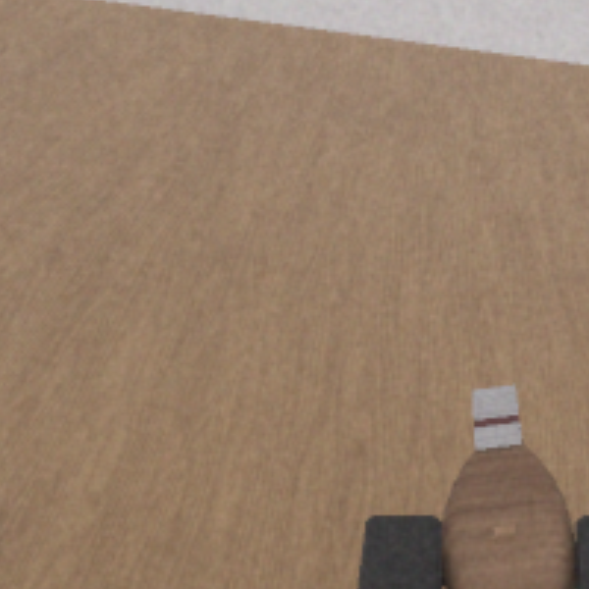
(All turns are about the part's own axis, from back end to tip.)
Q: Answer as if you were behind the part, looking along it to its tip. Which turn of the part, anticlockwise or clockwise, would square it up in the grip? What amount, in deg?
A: Clockwise, 7°

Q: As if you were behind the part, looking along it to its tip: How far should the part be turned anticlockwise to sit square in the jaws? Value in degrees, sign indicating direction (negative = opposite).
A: -7

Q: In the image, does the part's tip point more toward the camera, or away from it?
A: Away
